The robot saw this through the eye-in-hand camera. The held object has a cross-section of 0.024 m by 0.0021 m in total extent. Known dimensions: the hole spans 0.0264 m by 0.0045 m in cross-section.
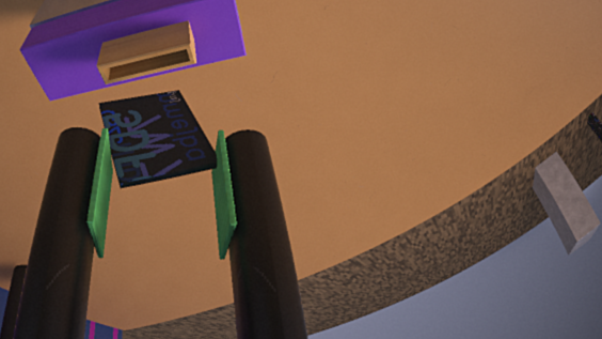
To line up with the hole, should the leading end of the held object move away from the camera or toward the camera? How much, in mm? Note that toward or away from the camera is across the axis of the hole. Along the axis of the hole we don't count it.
6 mm toward
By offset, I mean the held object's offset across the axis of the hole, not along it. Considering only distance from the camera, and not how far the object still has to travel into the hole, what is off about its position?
It is too far from the camera
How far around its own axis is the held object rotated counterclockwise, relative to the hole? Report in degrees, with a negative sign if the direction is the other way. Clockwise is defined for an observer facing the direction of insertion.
-17.2
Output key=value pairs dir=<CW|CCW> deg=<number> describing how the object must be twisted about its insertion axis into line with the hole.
dir=CCW deg=17.2
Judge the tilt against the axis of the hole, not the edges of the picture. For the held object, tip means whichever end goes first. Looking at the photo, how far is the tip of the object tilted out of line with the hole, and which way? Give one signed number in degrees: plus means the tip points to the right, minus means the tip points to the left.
-15.9°
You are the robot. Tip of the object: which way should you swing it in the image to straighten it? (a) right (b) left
a
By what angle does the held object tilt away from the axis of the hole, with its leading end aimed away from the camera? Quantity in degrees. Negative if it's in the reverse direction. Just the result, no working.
7.6
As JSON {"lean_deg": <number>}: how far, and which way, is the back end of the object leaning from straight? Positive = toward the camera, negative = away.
{"lean_deg": 7.6}
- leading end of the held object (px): [139, 98]
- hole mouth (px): [145, 65]
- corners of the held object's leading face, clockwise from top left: [98, 102], [179, 89], [178, 95], [99, 108]
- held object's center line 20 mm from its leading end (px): [157, 142]
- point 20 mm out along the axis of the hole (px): [142, 110]
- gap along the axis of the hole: 9 mm
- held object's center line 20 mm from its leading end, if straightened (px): [135, 150]
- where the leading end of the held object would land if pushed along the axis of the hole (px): [141, 80]
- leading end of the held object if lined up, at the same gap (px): [144, 83]
